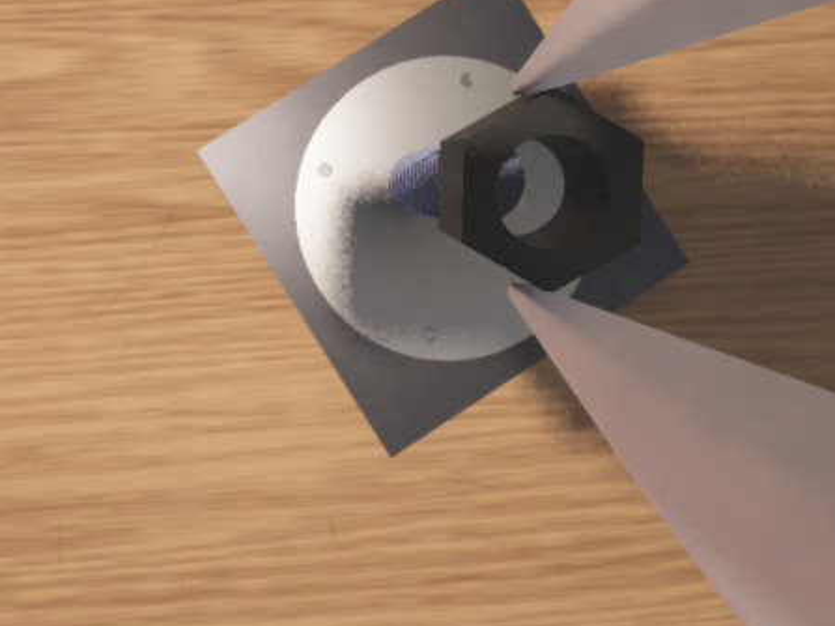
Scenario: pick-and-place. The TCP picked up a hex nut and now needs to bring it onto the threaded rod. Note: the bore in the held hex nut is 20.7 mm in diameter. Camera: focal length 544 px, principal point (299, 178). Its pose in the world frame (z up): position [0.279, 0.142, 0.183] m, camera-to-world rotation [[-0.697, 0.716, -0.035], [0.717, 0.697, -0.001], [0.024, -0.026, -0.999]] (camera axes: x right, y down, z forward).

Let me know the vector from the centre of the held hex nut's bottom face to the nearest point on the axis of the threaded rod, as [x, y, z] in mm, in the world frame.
[3.0, -5.4, 0.0]

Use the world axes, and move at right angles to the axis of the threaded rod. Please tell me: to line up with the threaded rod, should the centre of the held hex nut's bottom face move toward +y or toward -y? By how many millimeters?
-y, 5 mm

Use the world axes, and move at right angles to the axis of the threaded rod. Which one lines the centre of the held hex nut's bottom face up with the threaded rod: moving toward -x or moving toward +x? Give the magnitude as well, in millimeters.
+x, 3 mm

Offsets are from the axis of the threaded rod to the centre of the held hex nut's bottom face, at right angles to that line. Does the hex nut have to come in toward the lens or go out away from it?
in

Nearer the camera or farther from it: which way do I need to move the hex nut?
Nearer the camera.

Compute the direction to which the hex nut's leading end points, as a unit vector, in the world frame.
[-0.07, -0.03, -1.00]

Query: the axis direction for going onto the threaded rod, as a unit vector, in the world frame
[0.00, 0.00, -1.00]

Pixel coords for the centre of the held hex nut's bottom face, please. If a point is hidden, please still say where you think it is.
(515, 186)

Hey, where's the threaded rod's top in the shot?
(482, 178)

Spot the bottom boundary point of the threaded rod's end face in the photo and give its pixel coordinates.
(484, 221)

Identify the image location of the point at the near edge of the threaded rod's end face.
(440, 180)

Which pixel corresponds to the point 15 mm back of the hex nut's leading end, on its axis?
(547, 191)

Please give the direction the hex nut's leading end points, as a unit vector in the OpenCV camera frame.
[0.00, -0.05, 1.00]

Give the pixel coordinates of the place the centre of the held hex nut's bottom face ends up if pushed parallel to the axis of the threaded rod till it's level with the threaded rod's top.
(509, 186)
